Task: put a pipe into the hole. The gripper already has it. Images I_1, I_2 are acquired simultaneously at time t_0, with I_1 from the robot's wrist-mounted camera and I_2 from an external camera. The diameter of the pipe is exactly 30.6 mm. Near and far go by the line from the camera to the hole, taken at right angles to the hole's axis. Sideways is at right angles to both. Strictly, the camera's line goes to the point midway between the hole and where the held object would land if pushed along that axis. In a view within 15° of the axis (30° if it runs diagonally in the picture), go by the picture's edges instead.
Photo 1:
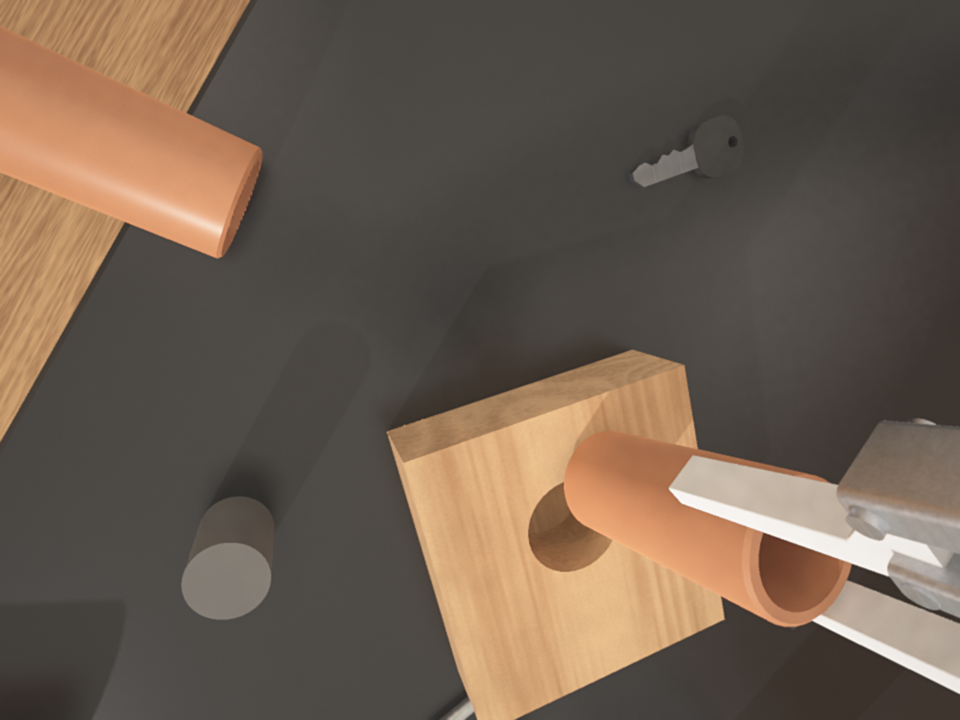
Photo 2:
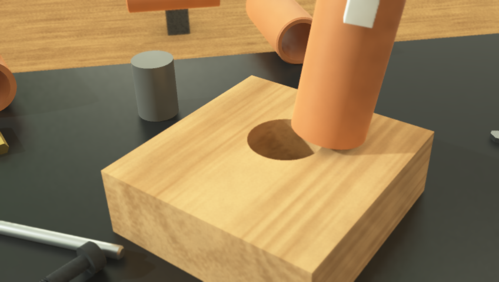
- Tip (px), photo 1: [607, 480]
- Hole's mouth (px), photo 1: [574, 525]
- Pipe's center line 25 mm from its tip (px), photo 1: [661, 499]
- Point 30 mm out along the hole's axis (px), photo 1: [624, 575]
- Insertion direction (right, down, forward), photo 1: [-0.30, -0.17, 0.94]
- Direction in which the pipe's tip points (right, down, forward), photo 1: [-0.37, -0.02, 0.93]
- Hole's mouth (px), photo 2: [285, 138]
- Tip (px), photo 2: [328, 129]
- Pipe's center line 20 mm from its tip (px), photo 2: [339, 84]
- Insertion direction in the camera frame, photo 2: [0.02, 0.83, 0.55]
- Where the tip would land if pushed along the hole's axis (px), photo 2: [328, 134]
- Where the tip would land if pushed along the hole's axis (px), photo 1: [603, 477]

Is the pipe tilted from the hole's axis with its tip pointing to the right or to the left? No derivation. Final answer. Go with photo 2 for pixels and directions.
Left

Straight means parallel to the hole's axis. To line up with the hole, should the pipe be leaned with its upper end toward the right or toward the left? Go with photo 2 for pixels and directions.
Its upper end should be leaned toward the left.

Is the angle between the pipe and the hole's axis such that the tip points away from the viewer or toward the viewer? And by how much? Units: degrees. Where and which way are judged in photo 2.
2.8 deg toward

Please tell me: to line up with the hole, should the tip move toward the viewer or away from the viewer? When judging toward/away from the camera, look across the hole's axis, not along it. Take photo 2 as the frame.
Toward

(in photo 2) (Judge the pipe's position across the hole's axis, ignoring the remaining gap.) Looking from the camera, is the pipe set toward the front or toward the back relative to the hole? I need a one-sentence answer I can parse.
It is set toward the back.

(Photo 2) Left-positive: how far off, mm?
-17.2 mm

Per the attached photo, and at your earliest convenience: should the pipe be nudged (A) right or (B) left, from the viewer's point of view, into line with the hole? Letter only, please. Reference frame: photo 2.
B

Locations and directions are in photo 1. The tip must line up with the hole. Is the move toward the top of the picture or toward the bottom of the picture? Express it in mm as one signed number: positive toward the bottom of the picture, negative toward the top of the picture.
+17.3

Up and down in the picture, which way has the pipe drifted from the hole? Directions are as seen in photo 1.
Up
